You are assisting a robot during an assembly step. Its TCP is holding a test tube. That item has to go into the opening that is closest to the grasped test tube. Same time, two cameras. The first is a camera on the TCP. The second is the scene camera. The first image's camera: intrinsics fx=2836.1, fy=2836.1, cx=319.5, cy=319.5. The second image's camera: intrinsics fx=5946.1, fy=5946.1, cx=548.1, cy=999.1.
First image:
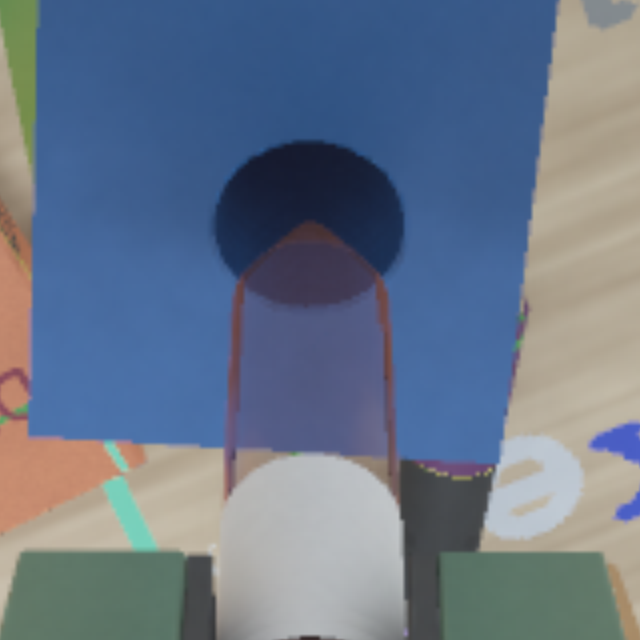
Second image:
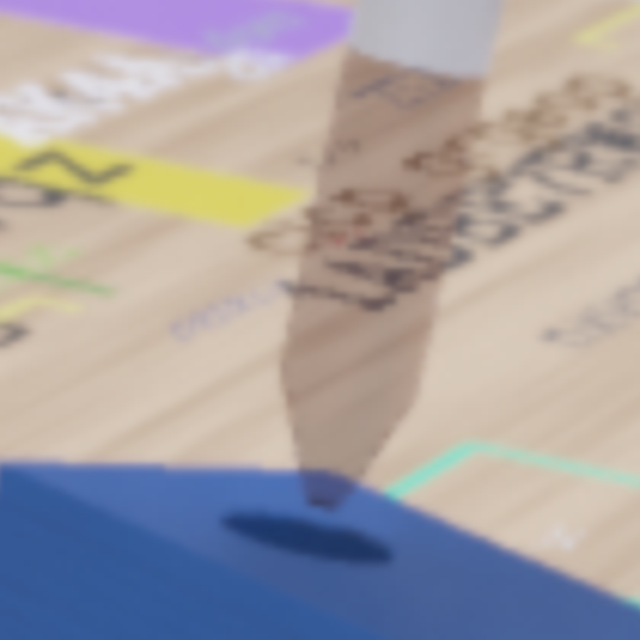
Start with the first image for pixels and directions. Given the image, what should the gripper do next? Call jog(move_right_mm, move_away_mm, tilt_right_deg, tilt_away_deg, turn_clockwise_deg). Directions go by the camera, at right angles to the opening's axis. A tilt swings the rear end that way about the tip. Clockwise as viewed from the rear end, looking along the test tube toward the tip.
jog(-0.1, 0.7, 0, 0, 0)
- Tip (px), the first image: (310, 238)
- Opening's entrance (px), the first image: (309, 228)
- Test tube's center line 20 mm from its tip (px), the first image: (310, 423)
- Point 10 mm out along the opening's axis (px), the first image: (308, 314)
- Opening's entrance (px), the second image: (308, 536)
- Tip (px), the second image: (322, 504)
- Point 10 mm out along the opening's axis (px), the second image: (340, 389)
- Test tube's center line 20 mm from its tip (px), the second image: (386, 206)
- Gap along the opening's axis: 2 mm
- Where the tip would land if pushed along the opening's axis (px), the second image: (314, 539)
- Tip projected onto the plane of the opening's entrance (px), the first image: (310, 219)
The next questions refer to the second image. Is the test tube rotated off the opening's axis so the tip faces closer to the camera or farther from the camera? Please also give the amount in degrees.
0°
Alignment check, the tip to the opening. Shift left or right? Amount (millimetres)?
0 mm
